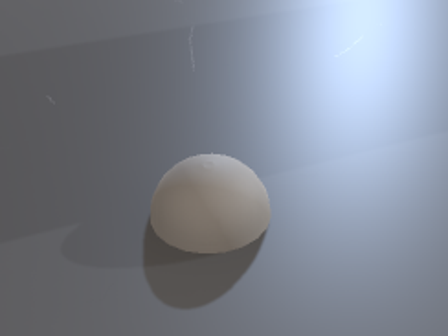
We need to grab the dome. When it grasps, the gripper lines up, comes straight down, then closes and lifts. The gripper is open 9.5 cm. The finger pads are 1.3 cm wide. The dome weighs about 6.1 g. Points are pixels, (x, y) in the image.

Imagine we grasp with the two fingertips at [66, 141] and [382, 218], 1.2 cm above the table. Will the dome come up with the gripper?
No
